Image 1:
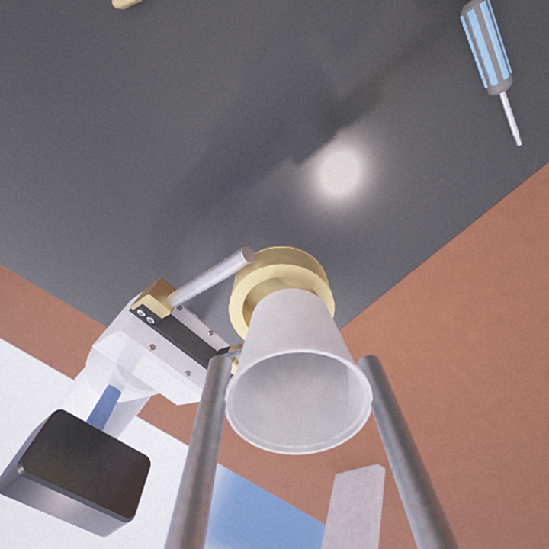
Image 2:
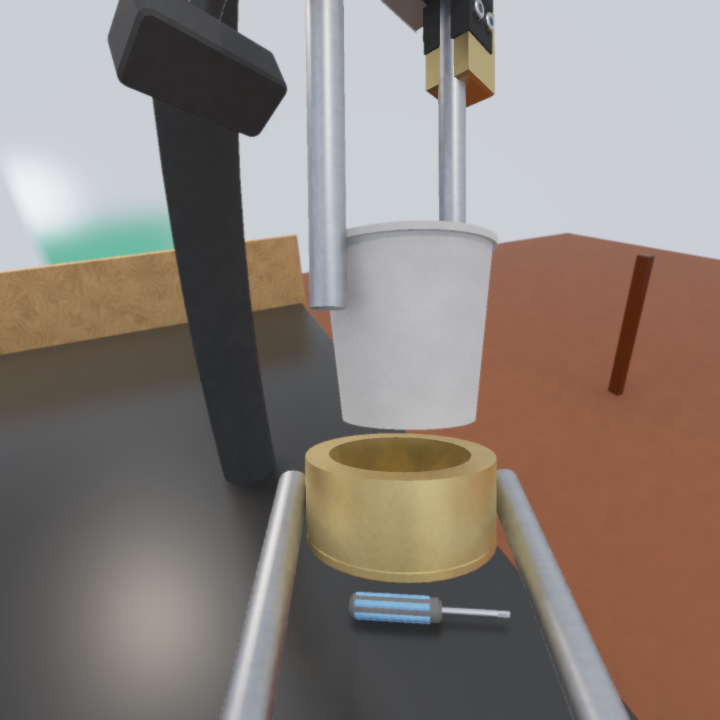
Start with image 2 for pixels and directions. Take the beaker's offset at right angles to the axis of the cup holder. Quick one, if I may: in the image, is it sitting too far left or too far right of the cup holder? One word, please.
right

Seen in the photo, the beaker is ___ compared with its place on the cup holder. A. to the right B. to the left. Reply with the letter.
A

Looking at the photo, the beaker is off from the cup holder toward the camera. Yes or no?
No

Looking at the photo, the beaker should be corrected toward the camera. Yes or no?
Yes

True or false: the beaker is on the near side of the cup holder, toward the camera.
False
